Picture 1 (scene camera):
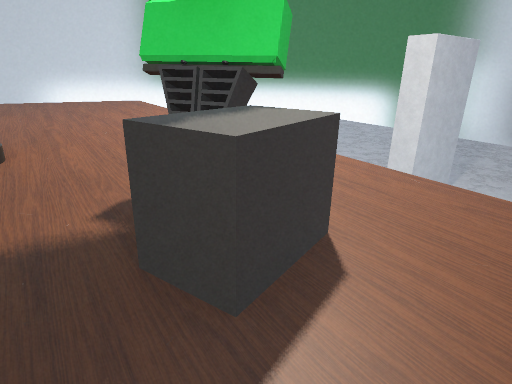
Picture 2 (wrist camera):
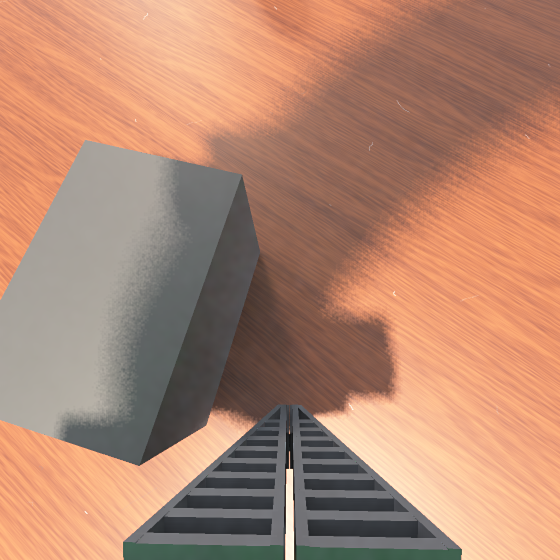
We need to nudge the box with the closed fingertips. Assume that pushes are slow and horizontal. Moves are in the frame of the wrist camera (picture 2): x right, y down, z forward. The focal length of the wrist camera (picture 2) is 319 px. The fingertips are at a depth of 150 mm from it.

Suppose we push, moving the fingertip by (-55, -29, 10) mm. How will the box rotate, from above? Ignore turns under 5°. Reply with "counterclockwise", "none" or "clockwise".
clockwise

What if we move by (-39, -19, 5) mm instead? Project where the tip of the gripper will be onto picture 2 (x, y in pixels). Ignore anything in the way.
(208, 375)

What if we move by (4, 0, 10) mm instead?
(297, 411)

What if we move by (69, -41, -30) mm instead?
(475, 346)

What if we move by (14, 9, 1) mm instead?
(319, 438)

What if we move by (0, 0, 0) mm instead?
(289, 421)
